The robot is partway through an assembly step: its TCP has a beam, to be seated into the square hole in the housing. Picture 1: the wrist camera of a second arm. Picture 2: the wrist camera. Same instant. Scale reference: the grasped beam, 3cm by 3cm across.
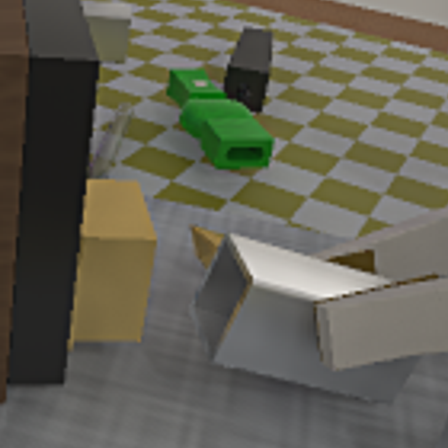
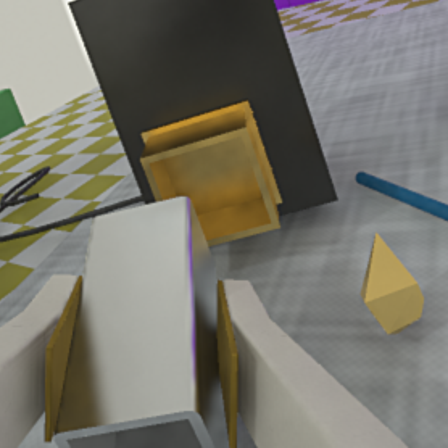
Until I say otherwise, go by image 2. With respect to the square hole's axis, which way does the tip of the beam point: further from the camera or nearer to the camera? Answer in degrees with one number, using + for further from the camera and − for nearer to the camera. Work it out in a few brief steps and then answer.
If it were straight, the beam would be seen about 31° from end-on
It's seen about 44° from end-on
Its back end leans 44 - 31 = 13° further from the camera, so its tip points nearer to the camera
So: -13
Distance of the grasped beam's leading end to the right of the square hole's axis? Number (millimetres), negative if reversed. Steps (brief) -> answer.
Tip at x=154, y=244, square hole at x=210, y=193
Gap along the axis ≈ 21.8 mm
Pushed straight in, it lands at x=162, y=210
Its miss has a component of 44.9 px to the left
Scale that way ≈ 3.04 px/mm
Offset = 44.9 / 3.04 = 14.8 mm
So: -14.8
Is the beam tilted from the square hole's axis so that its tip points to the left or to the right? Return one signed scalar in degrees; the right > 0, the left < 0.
-7
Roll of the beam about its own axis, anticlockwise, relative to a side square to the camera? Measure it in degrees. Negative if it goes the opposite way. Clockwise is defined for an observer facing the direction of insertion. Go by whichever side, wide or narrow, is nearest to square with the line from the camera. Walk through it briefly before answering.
Across its tip, its midline runs from x=107, y=255 to x=203, y=233
Square to the camera, that would run from x=104, y=242 to x=205, y=246
So it's rolled about 20° anticlockwise
So: 20
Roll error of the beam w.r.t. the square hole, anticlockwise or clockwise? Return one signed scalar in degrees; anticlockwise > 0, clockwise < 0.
-3
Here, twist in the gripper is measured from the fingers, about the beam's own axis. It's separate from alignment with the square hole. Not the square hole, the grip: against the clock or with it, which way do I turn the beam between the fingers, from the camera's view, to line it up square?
with
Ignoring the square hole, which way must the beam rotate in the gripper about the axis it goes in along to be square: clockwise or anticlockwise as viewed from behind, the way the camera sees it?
clockwise
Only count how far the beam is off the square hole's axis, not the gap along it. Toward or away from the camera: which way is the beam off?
Away from the camera
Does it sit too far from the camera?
Yes.
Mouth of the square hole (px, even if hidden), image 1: x=139, y=259
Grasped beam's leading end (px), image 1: x=219, y=295
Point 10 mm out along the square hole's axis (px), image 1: x=170, y=260
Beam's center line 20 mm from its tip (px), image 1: x=277, y=311
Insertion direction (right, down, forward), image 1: [-0.99, -0.04, -0.14]
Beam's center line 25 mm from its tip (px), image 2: x=152, y=314
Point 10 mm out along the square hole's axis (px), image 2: x=209, y=207
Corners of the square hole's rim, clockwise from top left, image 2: x=148, y=163, x=241, y=135, x=271, y=223, x=180, y=247
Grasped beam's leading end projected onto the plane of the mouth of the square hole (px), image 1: x=147, y=294
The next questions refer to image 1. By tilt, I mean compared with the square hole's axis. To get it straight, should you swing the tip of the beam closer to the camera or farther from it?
farther
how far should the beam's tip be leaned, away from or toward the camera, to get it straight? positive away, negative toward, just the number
+8°
